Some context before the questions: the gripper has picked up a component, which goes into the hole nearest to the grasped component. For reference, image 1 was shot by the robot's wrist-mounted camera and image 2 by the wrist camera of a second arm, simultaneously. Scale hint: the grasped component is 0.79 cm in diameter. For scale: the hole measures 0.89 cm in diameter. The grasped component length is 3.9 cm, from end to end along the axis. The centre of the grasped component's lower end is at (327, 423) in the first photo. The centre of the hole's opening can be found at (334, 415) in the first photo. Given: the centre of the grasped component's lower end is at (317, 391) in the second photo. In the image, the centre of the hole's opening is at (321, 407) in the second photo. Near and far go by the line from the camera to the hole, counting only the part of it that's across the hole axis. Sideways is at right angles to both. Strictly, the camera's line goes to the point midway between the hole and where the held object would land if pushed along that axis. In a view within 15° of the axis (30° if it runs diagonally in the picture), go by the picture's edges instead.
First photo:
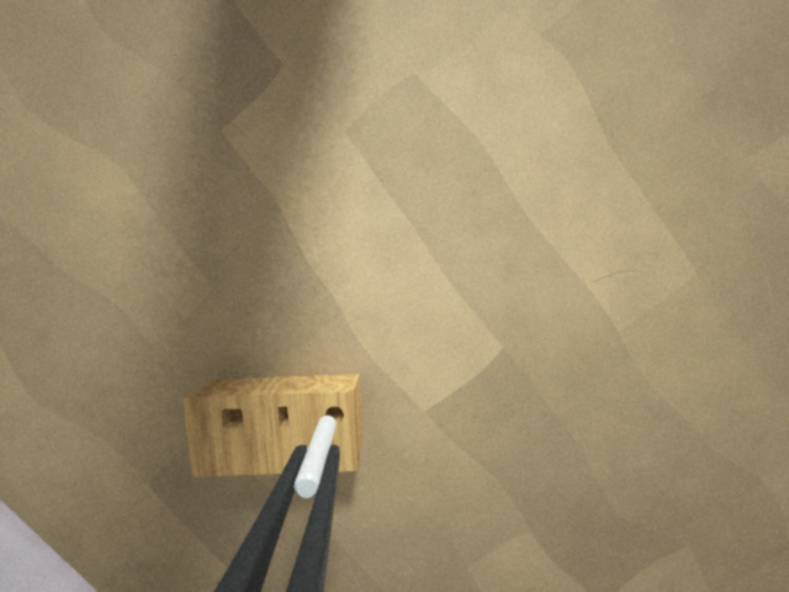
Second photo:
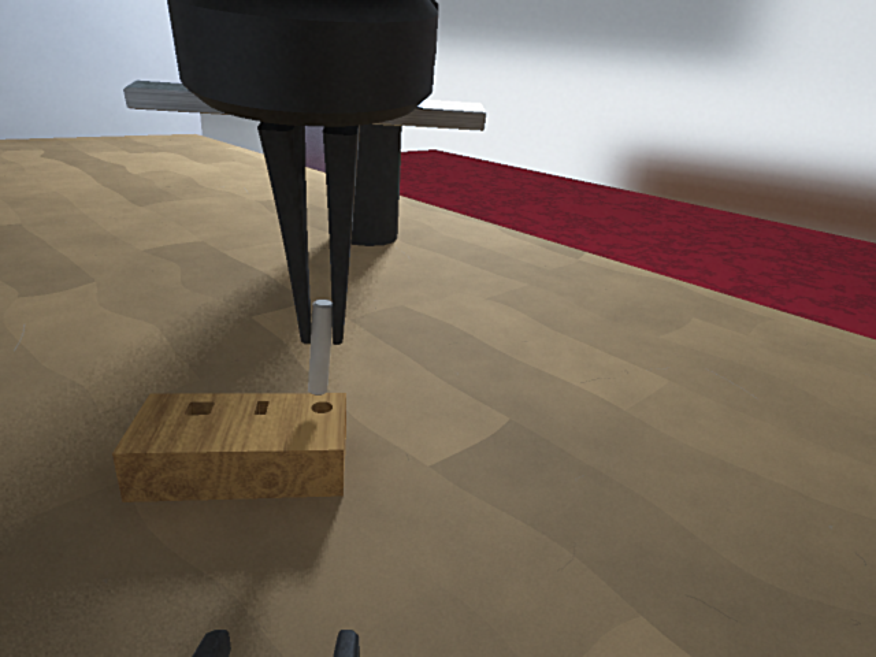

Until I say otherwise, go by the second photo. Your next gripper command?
Tilt the component's back end 4 degrees to the left, pivoting on its tip. Shift the component 1.6 mm to the right. Then slide it straight in.
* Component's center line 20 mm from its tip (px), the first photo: (318, 451)
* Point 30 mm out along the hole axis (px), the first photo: (317, 457)
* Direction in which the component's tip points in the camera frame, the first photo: [-0.07, -0.06, 1.00]
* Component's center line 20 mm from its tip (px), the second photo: (320, 347)
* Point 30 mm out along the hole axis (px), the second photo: (320, 342)
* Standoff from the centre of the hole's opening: 7.4 mm
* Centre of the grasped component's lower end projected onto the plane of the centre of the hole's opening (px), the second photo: (318, 407)
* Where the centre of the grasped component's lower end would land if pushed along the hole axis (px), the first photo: (331, 415)
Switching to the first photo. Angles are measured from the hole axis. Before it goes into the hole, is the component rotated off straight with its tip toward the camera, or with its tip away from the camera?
It's rotated with its tip away from the camera.
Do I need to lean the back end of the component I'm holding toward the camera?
No.
